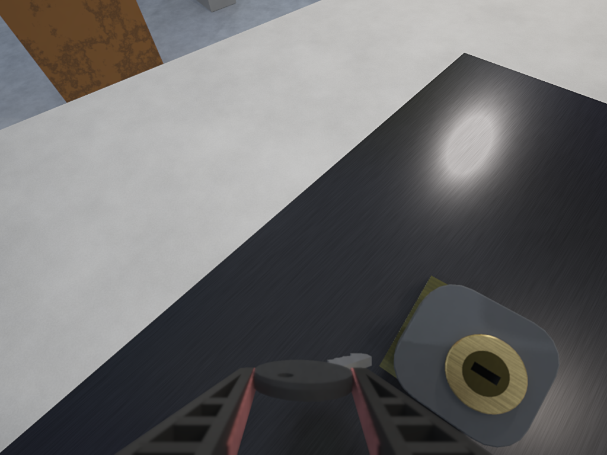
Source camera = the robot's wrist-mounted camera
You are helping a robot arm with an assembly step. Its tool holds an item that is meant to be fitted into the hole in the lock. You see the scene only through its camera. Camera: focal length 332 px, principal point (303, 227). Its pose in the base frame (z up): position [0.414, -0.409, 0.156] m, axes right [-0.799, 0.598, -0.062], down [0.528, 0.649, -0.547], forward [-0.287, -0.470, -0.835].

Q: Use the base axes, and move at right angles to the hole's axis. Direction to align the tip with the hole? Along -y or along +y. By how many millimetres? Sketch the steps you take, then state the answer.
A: Move right ≈ 39.5 mm, along [-0.73, 0.65, 0.20]
Move toward the bottom of the picture ≈ 4.6 mm, along [0.59, 0.75, -0.30]
y: 39.5 × 0.65 + 4.6 × 0.75 = 29.1 mm
=> +y, 29.1 mm
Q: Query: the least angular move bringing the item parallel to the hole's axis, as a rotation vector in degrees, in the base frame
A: [-9, -17, 5]
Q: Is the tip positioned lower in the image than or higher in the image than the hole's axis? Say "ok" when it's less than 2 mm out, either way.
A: higher
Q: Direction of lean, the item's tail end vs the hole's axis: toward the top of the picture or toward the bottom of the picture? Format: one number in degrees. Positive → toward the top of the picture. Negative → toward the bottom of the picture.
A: -3
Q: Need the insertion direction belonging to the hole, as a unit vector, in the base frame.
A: [-0.34, -0.11, -0.93]
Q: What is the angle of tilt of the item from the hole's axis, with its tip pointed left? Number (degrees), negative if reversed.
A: -20
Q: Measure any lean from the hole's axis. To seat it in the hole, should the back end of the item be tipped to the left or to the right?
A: right
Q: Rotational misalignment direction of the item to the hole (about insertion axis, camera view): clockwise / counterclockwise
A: counterclockwise
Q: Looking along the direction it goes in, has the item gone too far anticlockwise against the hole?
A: Yes
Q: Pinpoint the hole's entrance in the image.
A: (485, 373)
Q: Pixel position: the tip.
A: (363, 358)
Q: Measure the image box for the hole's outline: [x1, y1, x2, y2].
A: [470, 361, 501, 385]
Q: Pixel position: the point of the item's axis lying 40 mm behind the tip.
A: (294, 380)
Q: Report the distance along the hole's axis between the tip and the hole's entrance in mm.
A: Can't tell exactly from nearly end-on: roughly 5 to 20 mm. A side view would help.
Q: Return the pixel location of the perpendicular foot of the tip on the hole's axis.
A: (492, 377)
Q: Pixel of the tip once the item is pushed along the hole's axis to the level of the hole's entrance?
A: (366, 355)
